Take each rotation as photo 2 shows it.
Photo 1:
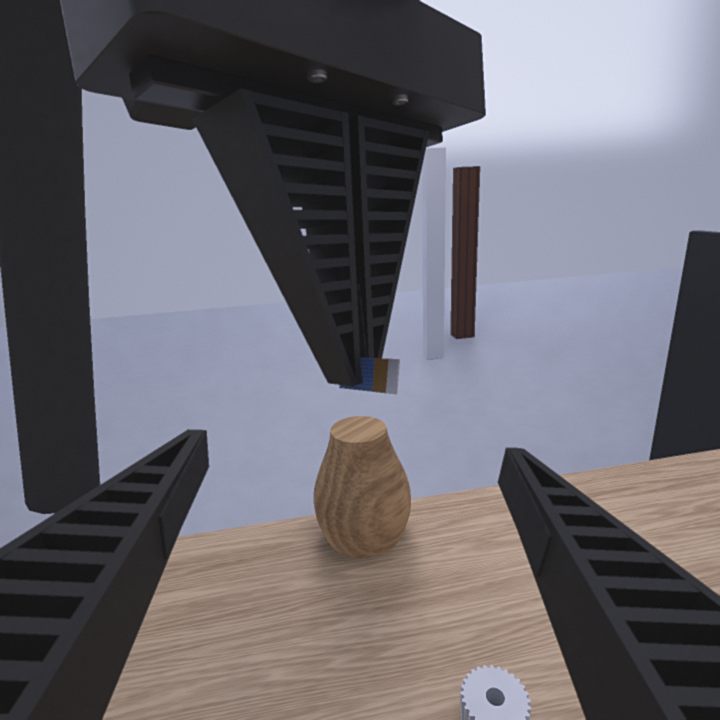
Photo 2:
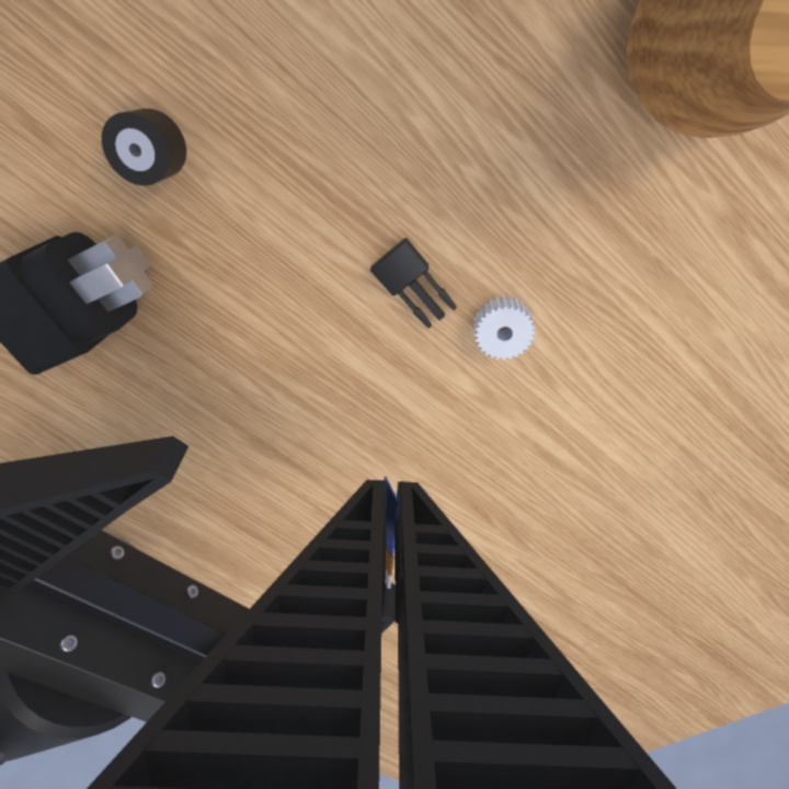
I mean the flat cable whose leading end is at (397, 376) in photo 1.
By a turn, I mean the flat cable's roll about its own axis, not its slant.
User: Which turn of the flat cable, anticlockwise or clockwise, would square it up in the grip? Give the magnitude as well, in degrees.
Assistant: 16.9° clockwise
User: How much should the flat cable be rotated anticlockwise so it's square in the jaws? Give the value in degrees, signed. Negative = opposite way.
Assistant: -16.9
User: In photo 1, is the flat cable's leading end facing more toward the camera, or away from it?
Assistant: toward
